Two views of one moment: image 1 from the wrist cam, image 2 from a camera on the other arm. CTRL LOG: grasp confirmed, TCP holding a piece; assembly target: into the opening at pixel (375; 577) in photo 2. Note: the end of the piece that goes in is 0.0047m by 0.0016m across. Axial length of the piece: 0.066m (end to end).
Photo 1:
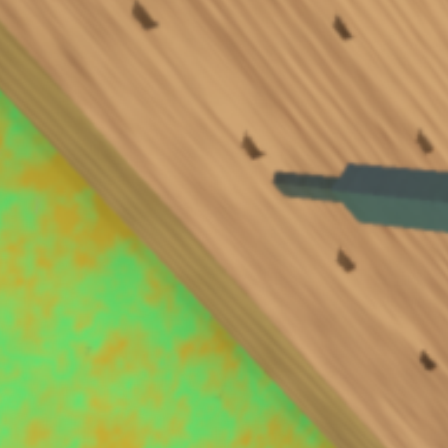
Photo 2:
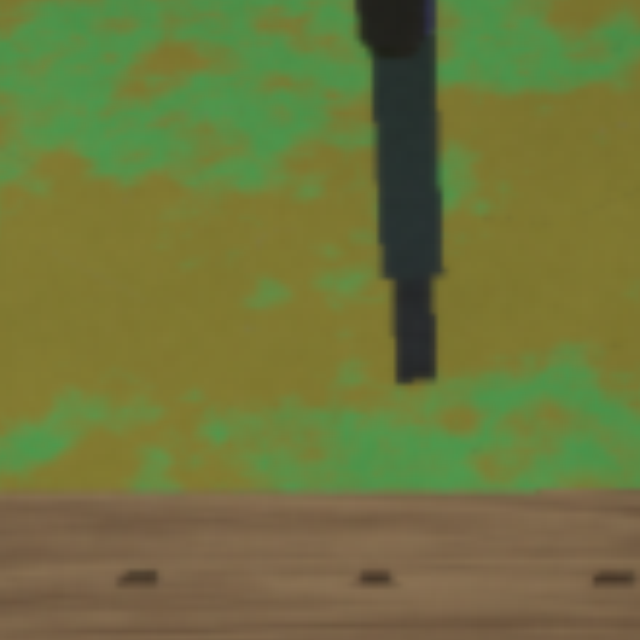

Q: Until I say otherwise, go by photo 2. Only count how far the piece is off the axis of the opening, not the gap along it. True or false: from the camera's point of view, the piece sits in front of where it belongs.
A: False
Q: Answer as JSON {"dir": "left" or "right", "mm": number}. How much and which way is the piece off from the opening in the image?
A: {"dir": "right", "mm": 5.4}
